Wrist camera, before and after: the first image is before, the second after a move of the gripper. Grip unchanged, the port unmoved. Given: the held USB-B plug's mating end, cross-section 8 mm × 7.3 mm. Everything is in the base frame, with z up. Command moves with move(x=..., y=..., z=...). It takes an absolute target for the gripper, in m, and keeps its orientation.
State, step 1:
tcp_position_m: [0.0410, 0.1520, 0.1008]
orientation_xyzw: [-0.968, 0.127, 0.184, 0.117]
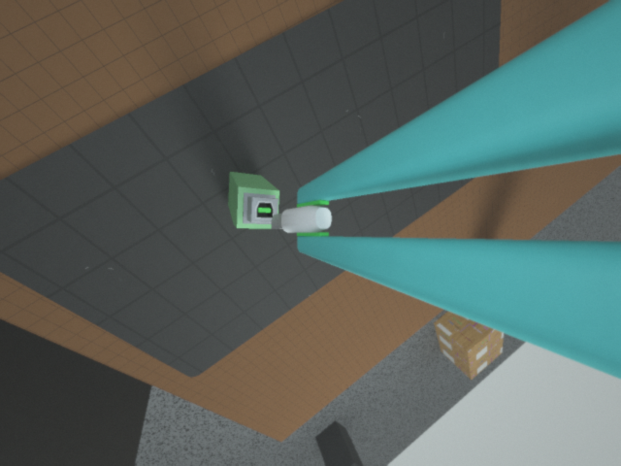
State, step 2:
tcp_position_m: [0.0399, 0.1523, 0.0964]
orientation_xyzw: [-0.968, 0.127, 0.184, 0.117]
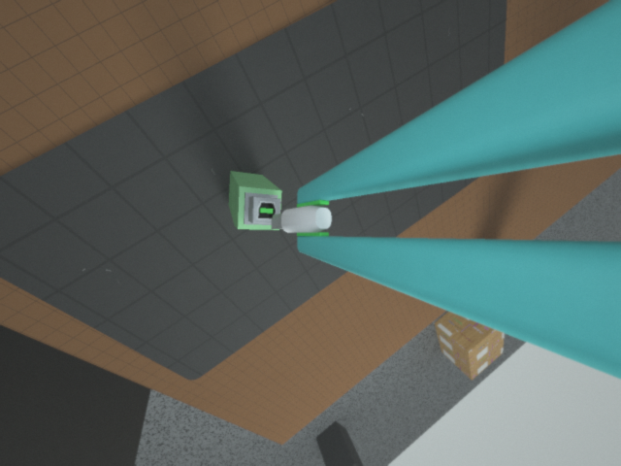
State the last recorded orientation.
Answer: [-0.968, 0.127, 0.184, 0.117]
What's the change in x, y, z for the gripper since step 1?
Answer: [-0.0011, 0.0003, -0.0044]
